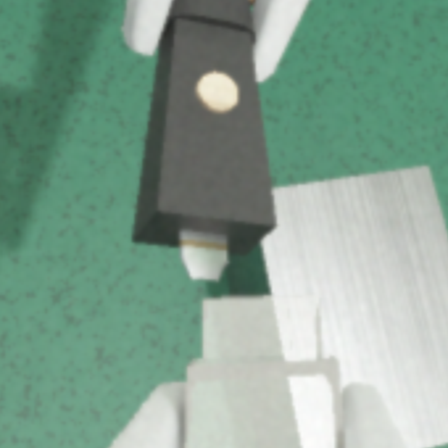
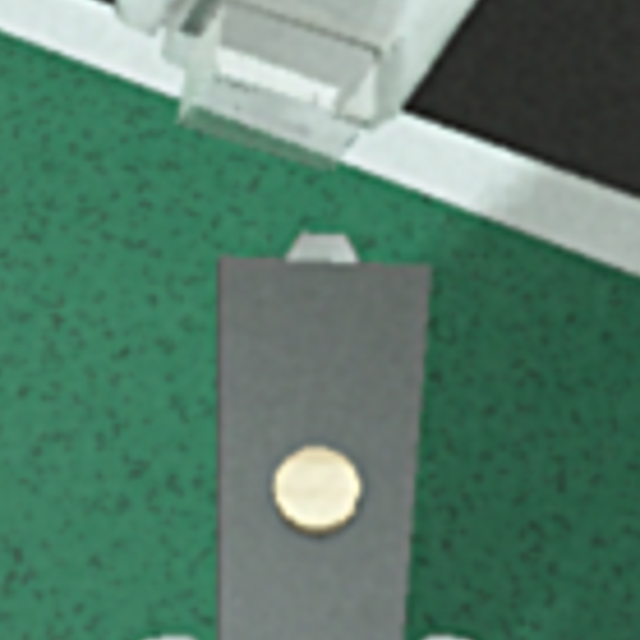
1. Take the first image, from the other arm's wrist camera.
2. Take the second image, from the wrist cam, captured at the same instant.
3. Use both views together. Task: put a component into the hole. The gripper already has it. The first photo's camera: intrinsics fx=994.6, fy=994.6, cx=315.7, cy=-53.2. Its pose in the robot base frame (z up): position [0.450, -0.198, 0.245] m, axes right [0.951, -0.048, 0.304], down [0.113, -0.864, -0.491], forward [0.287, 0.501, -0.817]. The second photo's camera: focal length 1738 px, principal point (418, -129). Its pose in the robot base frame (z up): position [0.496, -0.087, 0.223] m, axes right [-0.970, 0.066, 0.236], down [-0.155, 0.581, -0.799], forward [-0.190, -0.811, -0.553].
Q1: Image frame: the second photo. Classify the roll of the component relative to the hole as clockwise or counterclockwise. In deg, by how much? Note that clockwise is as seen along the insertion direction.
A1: 22° counterclockwise
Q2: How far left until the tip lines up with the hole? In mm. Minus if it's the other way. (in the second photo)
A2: 4
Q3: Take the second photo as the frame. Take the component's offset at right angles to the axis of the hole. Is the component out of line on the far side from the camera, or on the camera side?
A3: On the far side from the camera, 7 mm.
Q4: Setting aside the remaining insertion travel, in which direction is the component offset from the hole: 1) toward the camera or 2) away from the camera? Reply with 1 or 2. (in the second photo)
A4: 2
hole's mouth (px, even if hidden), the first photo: (260, 305)
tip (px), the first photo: (203, 279)
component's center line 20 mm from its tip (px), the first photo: (204, 121)
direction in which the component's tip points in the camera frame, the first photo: [0.07, 0.79, -0.61]
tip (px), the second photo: (323, 236)
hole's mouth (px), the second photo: (275, 123)
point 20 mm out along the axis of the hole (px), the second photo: (259, 369)
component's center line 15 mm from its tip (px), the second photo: (316, 426)
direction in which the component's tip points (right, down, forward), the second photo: [-0.01, -0.68, 0.73]
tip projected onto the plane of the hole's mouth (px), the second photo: (325, 185)
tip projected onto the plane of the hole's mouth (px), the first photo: (203, 321)
